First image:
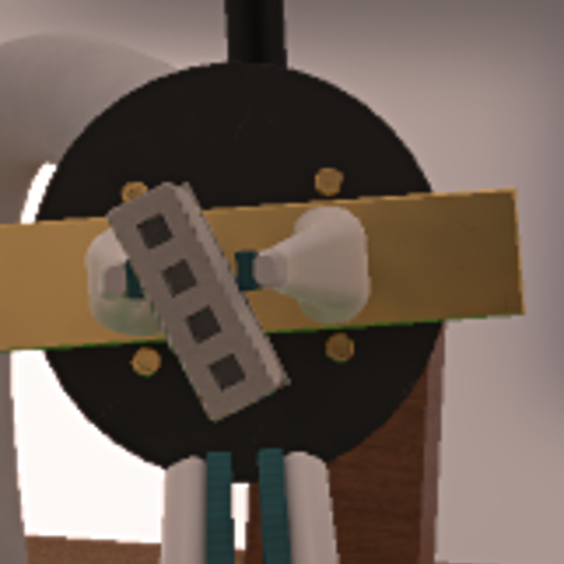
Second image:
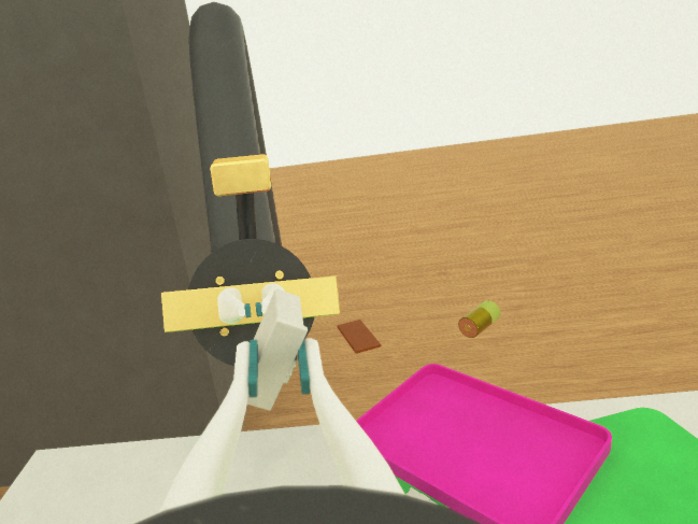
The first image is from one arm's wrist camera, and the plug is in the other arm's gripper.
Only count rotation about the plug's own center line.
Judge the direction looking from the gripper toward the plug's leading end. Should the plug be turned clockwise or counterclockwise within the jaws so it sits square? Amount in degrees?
Counterclockwise, 23°
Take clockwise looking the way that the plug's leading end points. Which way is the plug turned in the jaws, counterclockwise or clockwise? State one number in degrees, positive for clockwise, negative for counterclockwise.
23
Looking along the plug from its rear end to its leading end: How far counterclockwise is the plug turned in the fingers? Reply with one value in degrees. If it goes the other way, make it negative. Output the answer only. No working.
-23
